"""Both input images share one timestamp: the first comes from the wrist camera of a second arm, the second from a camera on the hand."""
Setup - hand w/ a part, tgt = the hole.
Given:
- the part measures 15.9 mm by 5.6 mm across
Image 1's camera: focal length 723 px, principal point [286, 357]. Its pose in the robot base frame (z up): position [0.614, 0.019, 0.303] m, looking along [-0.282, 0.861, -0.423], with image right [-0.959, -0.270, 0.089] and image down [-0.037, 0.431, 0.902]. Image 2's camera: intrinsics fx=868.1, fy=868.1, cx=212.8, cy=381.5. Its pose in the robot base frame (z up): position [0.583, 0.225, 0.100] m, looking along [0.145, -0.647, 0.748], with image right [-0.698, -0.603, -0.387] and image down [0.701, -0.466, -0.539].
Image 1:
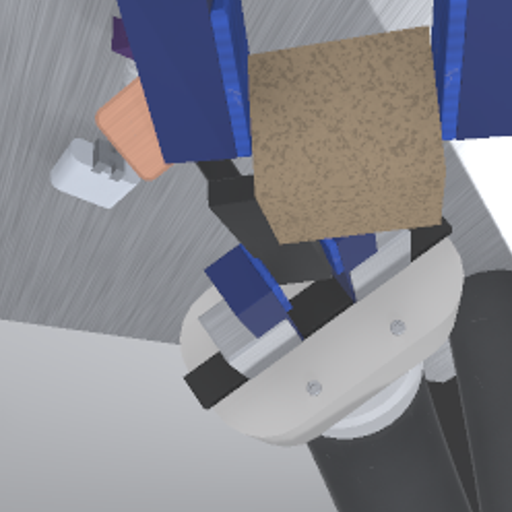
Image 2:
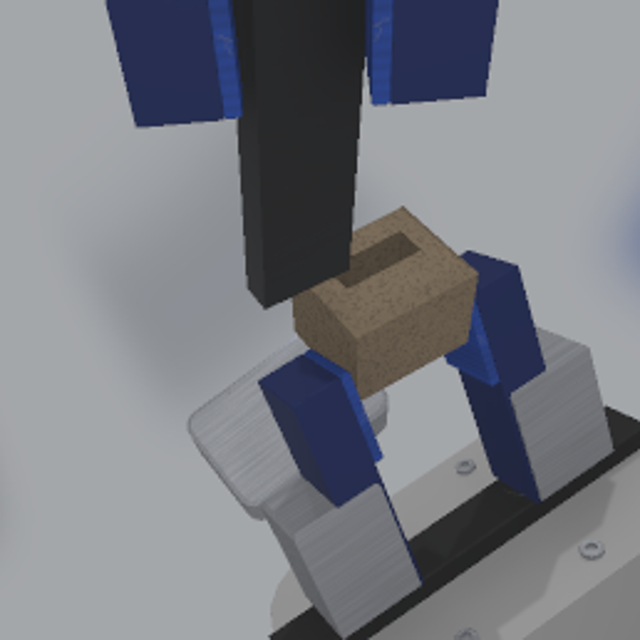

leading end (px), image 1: [244, 187]
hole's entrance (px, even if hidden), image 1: [349, 183]
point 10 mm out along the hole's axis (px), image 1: [354, 206]
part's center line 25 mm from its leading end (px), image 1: [272, 228]
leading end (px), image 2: [298, 280]
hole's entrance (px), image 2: [374, 259]
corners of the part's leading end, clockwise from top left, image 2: [247, 289], [330, 250], [349, 271], [265, 311]
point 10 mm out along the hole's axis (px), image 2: [375, 219]
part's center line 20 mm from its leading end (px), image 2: [299, 182]
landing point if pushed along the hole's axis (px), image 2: [303, 346]
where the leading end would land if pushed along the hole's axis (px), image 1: [222, 148]
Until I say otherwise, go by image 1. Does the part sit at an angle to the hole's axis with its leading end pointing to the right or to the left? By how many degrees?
3.3° left
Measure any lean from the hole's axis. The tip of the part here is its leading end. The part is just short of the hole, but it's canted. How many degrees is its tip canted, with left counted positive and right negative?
+3.3°
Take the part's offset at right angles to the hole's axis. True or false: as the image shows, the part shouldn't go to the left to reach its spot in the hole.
True
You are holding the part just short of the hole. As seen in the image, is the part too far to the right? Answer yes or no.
No
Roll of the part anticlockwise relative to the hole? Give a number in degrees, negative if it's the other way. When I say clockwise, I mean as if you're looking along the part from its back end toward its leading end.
0.0
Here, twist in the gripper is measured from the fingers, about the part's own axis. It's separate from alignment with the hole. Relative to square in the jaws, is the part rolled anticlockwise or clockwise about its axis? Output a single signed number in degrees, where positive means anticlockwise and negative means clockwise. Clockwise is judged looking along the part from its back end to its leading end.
31.0
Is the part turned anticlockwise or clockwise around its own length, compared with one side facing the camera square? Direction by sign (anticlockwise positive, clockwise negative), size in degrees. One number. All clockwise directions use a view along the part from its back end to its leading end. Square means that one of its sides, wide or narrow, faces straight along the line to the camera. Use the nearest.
29.5
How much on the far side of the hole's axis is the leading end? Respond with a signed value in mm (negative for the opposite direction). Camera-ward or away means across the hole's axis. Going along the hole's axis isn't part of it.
16
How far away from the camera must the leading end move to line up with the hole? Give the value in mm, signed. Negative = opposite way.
-16
